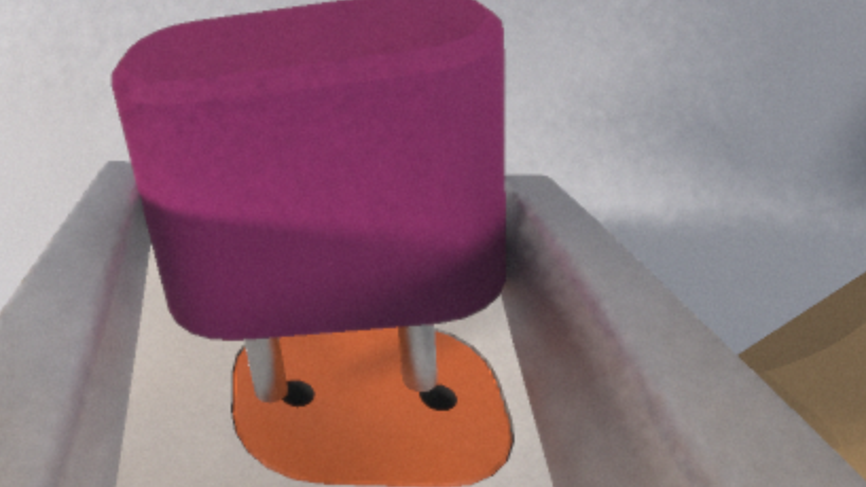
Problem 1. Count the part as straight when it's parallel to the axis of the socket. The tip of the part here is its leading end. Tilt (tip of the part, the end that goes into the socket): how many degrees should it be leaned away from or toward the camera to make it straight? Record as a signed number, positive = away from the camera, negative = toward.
-3°
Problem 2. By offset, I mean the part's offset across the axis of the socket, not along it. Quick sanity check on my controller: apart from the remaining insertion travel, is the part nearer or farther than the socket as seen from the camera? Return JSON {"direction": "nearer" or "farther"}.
{"direction": "nearer"}
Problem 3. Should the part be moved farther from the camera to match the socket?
Yes
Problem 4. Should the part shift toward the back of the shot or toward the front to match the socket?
Toward the back
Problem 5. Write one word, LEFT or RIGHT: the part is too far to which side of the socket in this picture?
LEFT
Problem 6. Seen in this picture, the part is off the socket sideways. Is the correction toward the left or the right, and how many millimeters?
Toward the right, 3 mm
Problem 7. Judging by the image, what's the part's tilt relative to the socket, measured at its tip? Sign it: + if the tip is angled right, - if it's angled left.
9°
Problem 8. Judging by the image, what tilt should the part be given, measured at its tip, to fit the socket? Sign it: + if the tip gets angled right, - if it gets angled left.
-9°
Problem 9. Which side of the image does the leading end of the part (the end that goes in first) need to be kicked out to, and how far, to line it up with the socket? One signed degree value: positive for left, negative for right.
9°
